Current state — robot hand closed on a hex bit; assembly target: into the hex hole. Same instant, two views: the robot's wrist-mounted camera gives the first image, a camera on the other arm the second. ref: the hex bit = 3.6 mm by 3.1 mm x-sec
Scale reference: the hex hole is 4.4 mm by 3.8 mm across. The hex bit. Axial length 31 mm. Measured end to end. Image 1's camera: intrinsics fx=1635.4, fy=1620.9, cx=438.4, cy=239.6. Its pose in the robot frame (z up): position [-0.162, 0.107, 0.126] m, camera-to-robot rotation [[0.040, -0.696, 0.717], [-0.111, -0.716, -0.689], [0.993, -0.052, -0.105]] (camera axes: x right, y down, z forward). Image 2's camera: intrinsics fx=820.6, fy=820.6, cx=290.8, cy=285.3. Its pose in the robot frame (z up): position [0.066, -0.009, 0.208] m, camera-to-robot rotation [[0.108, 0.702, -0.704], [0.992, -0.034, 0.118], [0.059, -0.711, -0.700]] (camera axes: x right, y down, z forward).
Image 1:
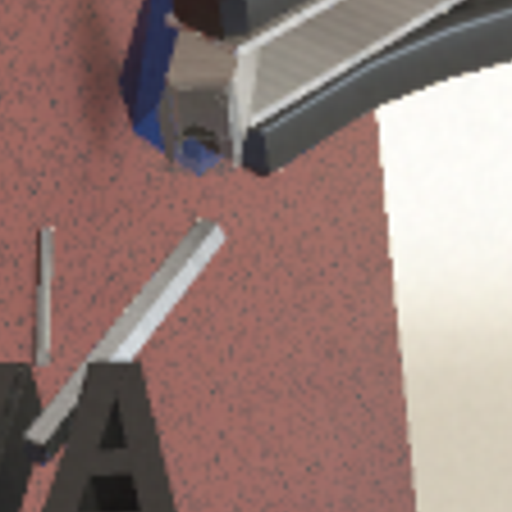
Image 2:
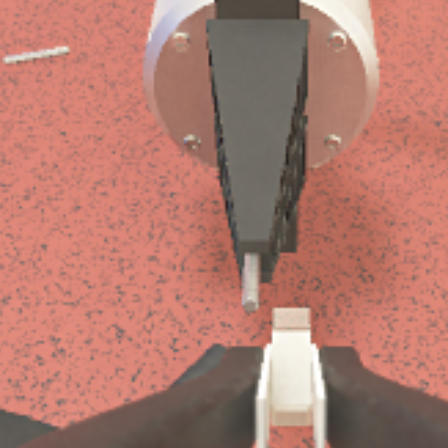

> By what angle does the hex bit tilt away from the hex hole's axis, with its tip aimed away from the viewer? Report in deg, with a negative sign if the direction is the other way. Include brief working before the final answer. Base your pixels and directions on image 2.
Tip at (250, 306)
20 mm back along its center line: (251, 266)
If it were straight, that would be at (253, 238)
The difference has a component of 23.7 px away from the viewer
At about 3.21 px/mm, that's 23.7 / 3.21 = 7.4 mm
Its back end leans asin(7.4 / 20) = 22° that way, so its tip points toward the viewer
Answer: -22
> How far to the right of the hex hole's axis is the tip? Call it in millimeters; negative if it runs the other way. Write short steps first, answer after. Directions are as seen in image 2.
Tip at (250, 306), hex hole at (291, 318)
Gap along the axis ≈ 2.9 mm
Pushed straight in, it lands at (250, 317)
Its miss has a component of 41.2 px to the left
Scale that way ≈ 4.98 px/mm
Offset = 41.2 / 4.98 = 8.3 mm
Answer: -8.3
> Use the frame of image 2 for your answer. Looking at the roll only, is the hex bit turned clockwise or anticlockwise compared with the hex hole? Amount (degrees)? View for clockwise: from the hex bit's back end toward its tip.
Hard to tell from this view: somewhere between 6° anticlockwise and 40° anticlockwise. A closer look or another angle would help.
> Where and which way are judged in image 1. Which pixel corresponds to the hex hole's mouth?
(197, 143)
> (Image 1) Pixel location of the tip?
(209, 231)
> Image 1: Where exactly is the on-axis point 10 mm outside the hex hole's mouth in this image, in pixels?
(183, 206)
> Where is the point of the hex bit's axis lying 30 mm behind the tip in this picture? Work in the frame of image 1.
(38, 446)
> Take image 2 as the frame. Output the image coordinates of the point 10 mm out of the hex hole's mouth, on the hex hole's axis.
(291, 282)
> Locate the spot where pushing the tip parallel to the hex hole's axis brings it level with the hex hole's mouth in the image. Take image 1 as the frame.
(213, 213)
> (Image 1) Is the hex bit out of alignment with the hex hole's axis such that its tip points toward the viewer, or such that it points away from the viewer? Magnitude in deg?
Toward, 9°
